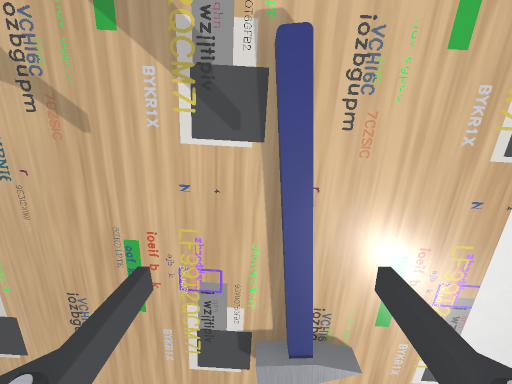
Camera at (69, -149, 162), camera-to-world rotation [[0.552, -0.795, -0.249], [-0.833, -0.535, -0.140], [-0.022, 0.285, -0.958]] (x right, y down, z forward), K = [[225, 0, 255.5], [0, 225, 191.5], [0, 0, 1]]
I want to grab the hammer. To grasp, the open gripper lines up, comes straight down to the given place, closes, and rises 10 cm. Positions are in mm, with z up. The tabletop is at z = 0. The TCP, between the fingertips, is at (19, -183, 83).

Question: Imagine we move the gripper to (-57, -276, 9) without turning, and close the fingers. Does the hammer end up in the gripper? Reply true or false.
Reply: true

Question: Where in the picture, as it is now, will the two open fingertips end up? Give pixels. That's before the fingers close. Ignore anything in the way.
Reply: (248, 335) and (355, 336)
